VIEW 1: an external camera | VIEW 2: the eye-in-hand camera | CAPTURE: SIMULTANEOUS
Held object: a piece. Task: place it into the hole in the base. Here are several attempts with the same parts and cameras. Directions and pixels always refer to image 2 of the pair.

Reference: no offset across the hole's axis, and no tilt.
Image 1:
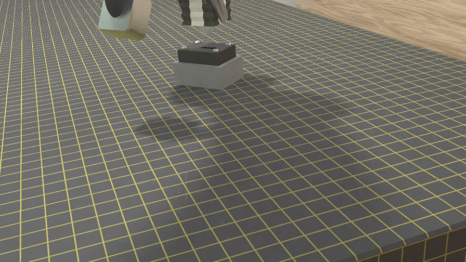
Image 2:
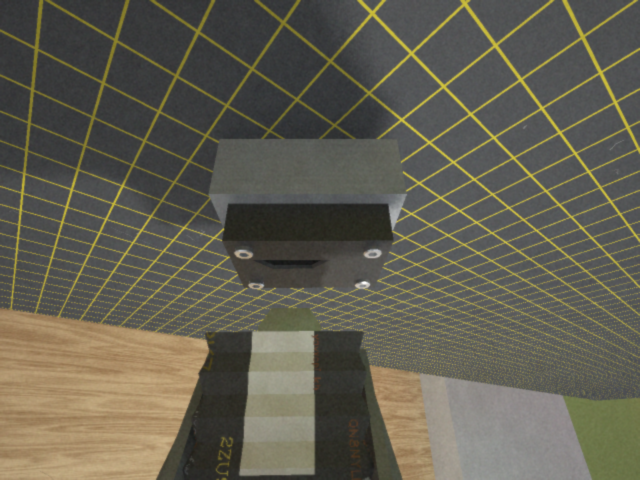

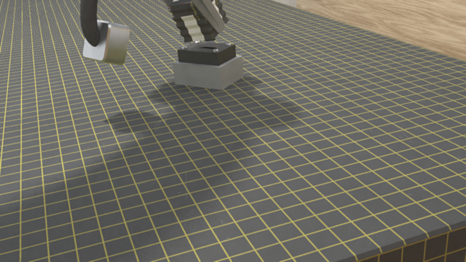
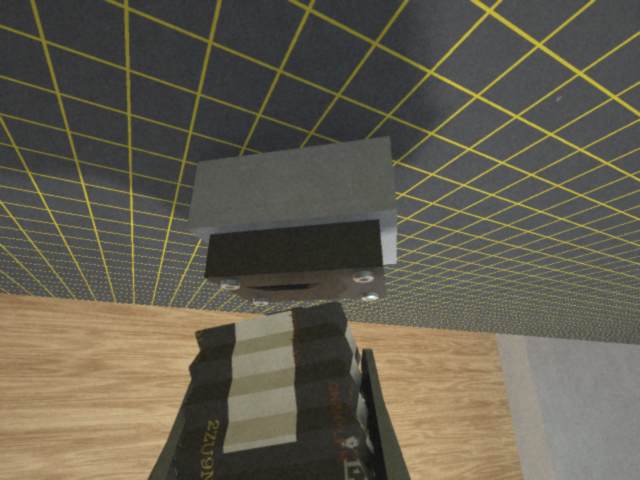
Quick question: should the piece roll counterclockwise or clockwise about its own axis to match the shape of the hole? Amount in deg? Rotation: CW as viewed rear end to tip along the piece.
clockwise, 1°
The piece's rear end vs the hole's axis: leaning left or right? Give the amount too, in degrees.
right, 3°
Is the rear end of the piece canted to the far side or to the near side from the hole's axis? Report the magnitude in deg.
near side, 21°
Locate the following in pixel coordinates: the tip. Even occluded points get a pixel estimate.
x=285, y=311
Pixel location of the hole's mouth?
x=285, y=287

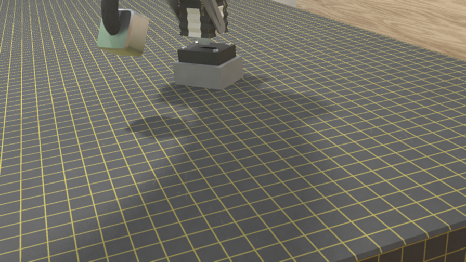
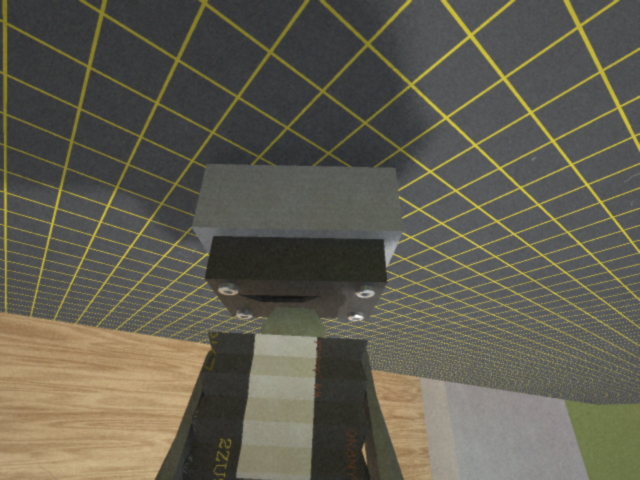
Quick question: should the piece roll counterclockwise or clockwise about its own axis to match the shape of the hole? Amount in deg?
0°
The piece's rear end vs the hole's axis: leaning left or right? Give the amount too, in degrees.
left, 2°
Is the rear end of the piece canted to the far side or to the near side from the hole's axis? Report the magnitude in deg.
far side, 2°
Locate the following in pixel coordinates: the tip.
x=295, y=309
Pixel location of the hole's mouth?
x=280, y=299

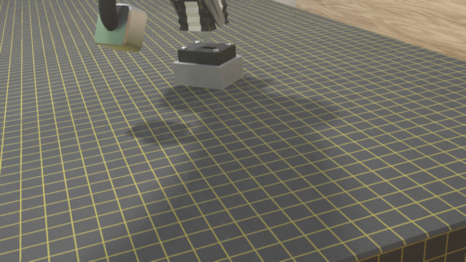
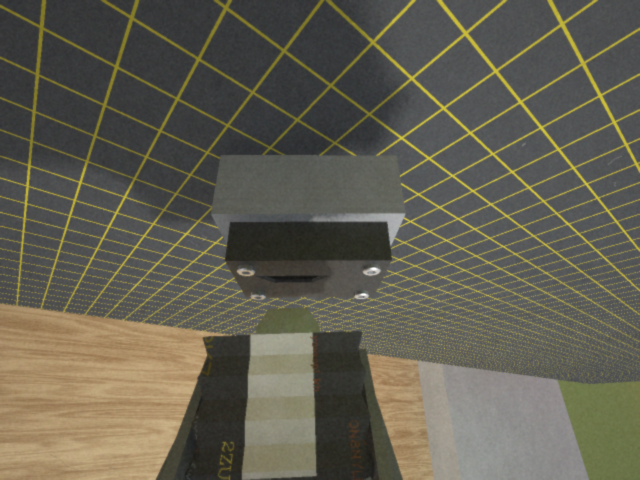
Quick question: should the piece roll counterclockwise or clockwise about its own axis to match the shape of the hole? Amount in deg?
0°
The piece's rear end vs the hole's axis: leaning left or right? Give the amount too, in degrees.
right, 1°
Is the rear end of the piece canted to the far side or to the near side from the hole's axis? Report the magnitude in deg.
near side, 1°
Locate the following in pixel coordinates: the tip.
x=288, y=309
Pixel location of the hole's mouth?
x=293, y=279

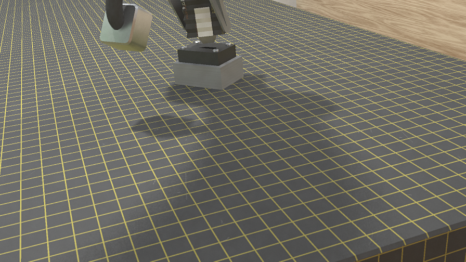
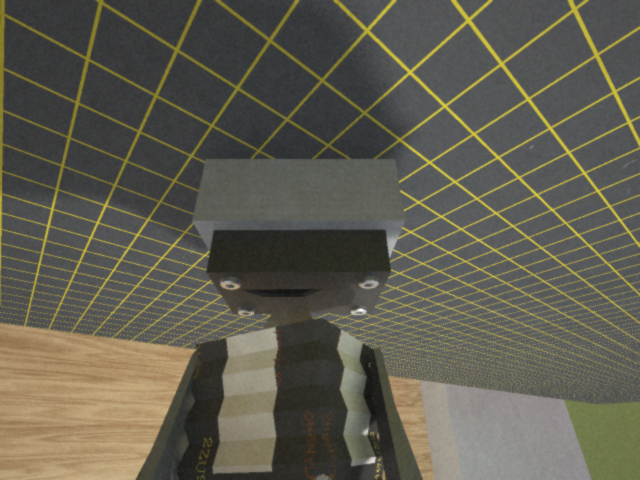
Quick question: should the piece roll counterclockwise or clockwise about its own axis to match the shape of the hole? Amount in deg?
clockwise, 28°
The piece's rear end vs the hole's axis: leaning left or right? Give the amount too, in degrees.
right, 2°
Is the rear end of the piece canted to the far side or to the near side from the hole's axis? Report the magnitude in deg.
near side, 2°
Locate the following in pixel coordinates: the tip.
x=289, y=309
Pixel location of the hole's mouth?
x=283, y=293
